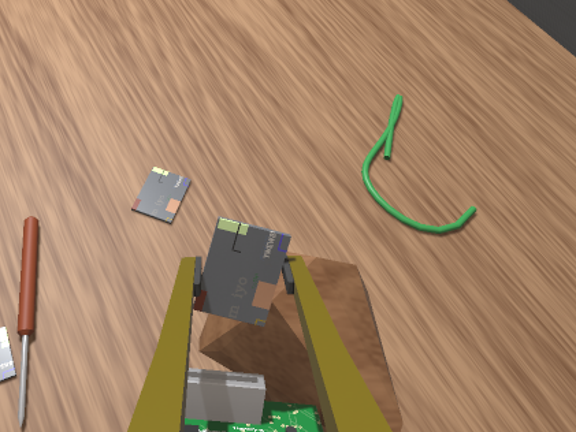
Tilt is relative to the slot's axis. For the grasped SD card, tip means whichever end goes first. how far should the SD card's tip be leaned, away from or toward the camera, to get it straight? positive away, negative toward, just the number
+3°
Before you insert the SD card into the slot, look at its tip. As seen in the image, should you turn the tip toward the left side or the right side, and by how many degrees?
The right side, 8 degrees
